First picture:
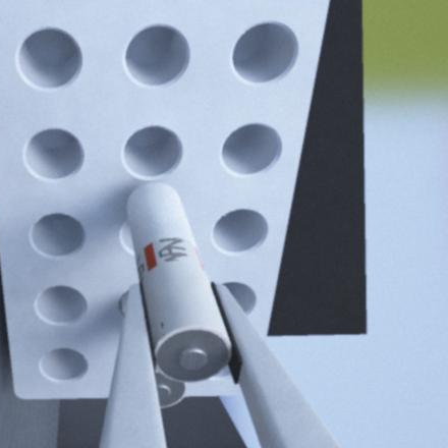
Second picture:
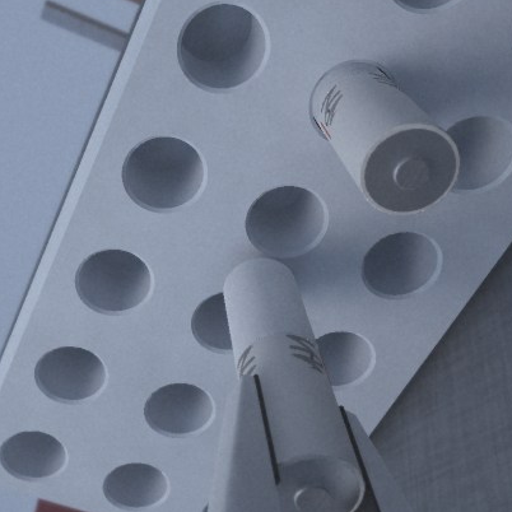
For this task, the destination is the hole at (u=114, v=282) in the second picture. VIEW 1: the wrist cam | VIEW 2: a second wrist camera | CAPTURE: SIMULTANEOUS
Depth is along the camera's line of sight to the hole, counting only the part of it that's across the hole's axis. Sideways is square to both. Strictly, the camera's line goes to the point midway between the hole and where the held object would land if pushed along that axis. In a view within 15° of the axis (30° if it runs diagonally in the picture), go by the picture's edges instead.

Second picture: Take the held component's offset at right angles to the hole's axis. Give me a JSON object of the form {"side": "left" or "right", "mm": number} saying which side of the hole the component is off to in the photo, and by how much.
{"side": "right", "mm": 37}
